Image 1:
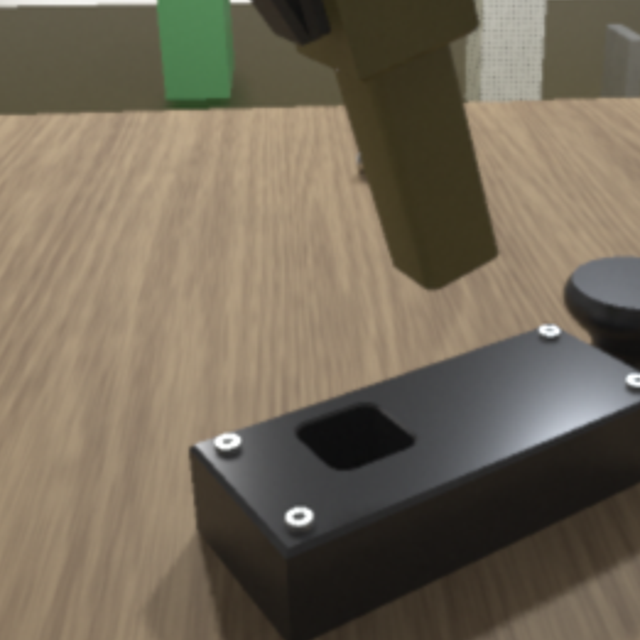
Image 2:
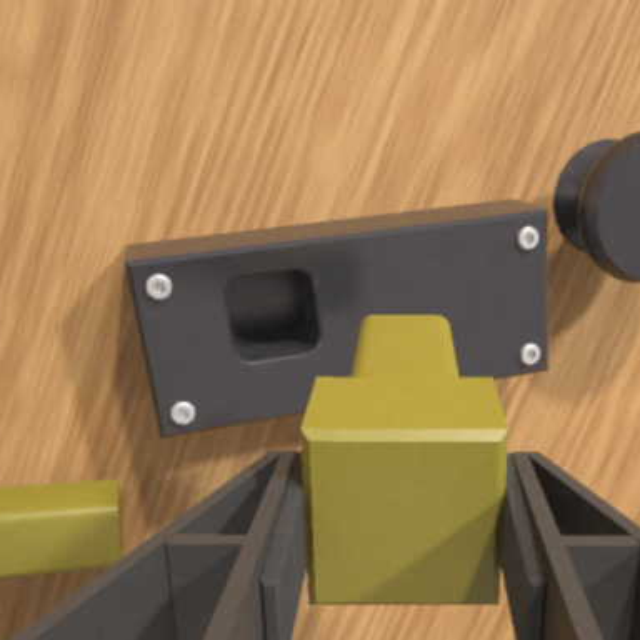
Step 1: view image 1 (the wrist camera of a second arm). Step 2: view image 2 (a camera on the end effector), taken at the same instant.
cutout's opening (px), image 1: x=355, y=434
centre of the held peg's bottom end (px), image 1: x=445, y=258
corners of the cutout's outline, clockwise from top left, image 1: x=289, y=428, x=369, y=400, x=422, y=441, x=338, y=473
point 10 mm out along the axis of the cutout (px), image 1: x=354, y=388
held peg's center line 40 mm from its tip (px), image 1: x=389, y=53
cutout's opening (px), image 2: x=274, y=317
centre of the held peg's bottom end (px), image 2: x=405, y=357
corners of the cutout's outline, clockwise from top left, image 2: x=223, y=280, x=312, y=268, x=321, y=351, x=237, y=364
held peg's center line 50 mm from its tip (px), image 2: x=404, y=483
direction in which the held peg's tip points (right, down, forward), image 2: [-0.01, -0.35, 0.94]
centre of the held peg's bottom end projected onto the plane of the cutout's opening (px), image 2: x=362, y=313
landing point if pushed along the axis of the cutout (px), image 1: x=442, y=409

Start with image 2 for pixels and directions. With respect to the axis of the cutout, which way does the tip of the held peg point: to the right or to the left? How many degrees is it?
right, 16°

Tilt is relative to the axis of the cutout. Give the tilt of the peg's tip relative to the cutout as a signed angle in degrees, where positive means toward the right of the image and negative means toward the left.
+16°

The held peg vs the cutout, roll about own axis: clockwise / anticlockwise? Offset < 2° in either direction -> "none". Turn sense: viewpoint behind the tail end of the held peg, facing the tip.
clockwise

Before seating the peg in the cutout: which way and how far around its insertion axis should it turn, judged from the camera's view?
counterclockwise 5°

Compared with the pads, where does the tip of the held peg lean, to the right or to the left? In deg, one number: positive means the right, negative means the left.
0

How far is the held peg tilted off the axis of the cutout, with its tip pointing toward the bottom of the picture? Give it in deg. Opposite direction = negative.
0

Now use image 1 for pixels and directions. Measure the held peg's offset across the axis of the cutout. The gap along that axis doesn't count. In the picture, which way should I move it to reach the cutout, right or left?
left

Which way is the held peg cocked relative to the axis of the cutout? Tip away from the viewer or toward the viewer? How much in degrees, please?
away, 8°
